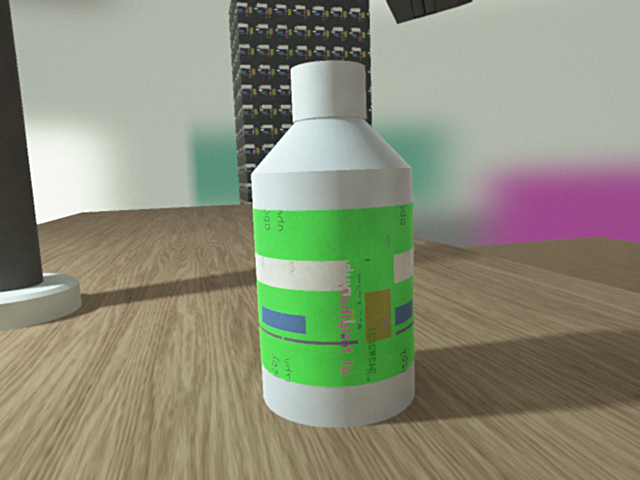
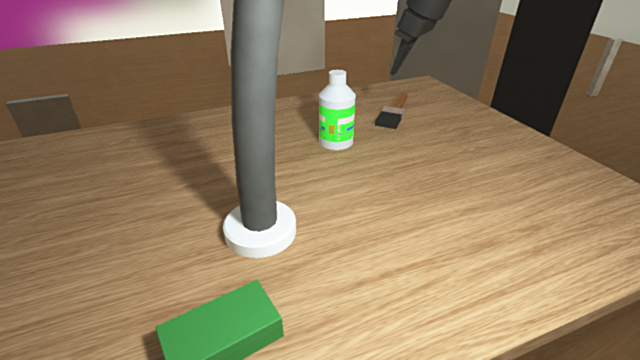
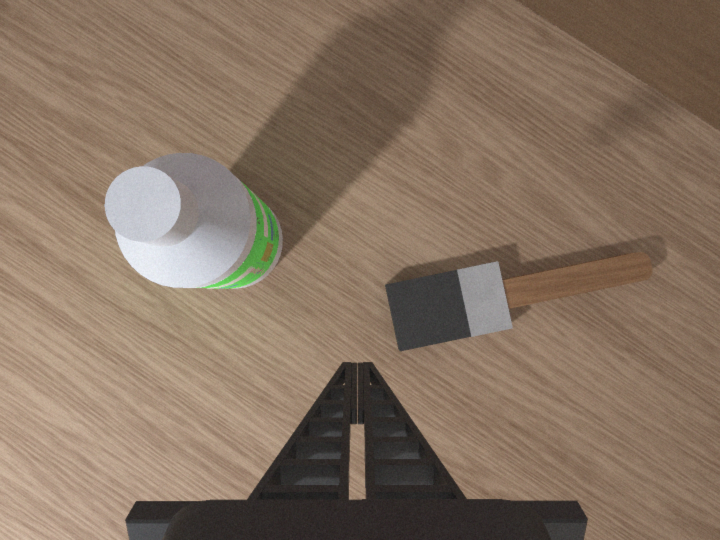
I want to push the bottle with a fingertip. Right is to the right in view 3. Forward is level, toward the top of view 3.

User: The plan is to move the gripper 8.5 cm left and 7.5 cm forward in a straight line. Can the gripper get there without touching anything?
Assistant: No.
